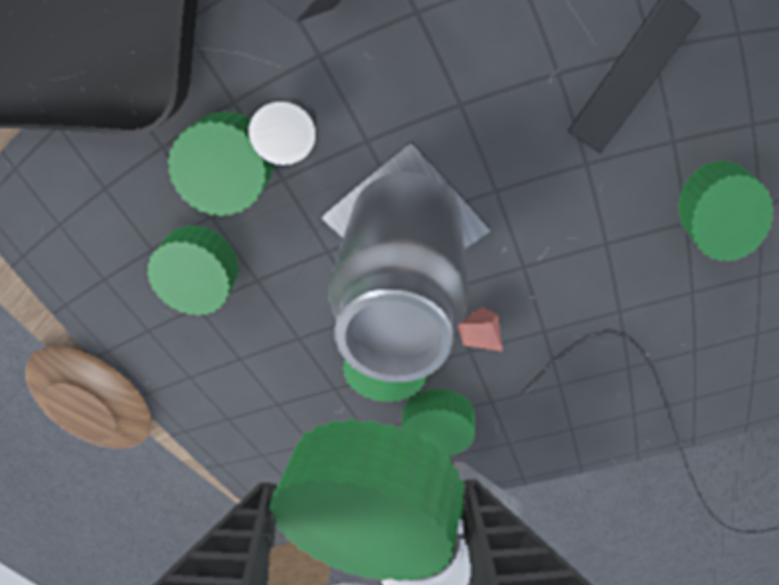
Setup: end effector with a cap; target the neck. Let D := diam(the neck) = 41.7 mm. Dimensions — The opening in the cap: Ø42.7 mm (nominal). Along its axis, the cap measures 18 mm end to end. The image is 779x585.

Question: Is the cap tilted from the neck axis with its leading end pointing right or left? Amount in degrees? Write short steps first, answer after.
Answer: Leading end at [377, 480]
10 mm back along its center line: [367, 510]
If it were straight, that would be at [373, 511]
The difference has a component of 6.0 px left
At about 3.85 px/mm, that's 6.0 / 3.85 = 1.6 mm
Its rear end leans asin(1.6 / 10) = 9° that way, so its leading end points right
Answer: 9° right

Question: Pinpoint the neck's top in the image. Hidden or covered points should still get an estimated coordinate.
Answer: [393, 340]

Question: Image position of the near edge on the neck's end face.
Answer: [398, 294]

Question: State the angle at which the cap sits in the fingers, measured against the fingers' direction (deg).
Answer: 16

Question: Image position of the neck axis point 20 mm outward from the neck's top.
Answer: [389, 380]

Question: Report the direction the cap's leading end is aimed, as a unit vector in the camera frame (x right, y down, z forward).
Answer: [0.27, -0.70, 0.66]

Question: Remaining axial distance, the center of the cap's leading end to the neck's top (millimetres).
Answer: 58.8 mm

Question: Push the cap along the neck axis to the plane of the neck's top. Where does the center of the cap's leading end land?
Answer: [393, 340]
